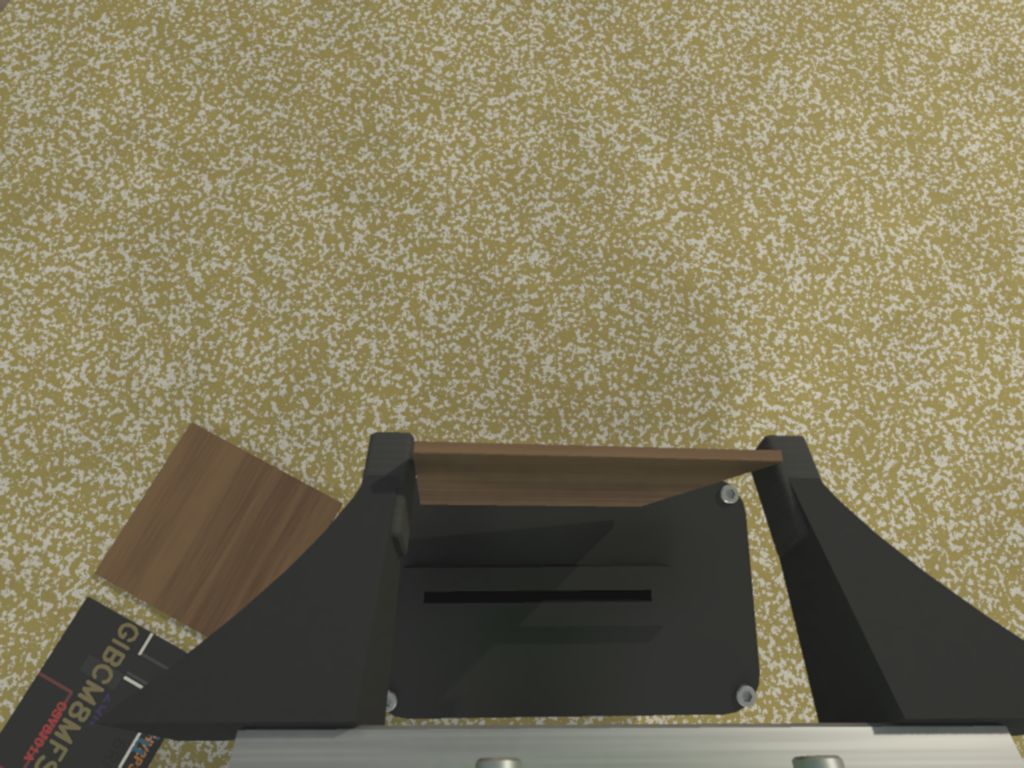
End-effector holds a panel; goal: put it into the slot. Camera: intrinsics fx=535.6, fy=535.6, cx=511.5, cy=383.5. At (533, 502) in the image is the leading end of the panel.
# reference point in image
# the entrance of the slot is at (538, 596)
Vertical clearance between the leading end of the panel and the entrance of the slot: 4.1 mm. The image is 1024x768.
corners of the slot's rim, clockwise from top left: (423, 591), (651, 589), (651, 601), (423, 603)
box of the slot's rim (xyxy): [423, 589, 651, 603]
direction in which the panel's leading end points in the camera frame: [-0.14, 0.33, 0.93]
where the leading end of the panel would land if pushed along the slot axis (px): (532, 501)
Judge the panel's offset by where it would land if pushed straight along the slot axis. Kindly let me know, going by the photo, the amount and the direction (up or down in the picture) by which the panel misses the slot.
Up, 27.2 mm
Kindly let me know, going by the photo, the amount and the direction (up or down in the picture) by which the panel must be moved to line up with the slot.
Down, 27.2 mm
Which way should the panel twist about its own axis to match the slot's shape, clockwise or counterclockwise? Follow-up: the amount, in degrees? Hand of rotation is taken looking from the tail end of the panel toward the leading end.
0°
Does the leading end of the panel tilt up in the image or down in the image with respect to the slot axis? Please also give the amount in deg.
down, 8°
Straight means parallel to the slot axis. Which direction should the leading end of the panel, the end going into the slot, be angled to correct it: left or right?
right
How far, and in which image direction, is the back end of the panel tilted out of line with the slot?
7° to the right
